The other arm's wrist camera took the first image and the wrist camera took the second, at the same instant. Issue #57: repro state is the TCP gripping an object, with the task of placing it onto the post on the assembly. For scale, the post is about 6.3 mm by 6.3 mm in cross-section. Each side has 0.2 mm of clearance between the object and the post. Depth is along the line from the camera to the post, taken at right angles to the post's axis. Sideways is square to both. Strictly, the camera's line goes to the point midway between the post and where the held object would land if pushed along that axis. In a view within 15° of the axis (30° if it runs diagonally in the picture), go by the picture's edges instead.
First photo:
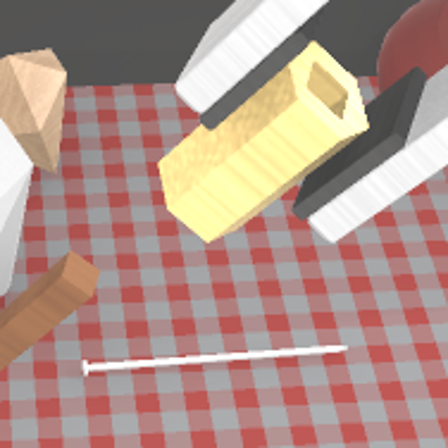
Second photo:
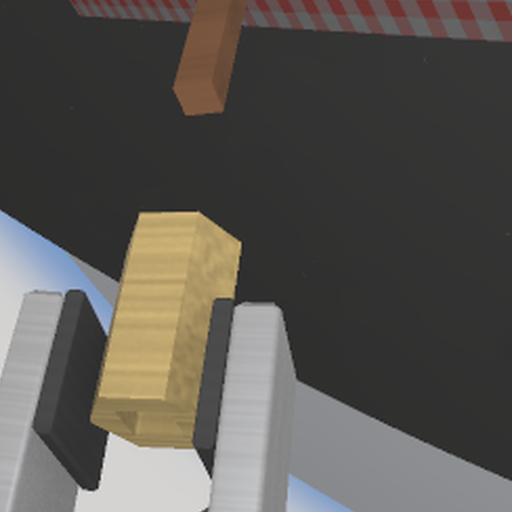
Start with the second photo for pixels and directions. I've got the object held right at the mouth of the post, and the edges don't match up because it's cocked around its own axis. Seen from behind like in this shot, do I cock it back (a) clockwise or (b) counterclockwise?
b
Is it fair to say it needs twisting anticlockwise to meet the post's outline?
Yes
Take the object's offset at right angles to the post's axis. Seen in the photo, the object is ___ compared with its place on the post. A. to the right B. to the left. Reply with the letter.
A
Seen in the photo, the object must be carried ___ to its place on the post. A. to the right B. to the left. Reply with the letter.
B
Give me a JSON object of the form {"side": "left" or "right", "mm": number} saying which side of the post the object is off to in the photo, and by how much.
{"side": "right", "mm": 2}
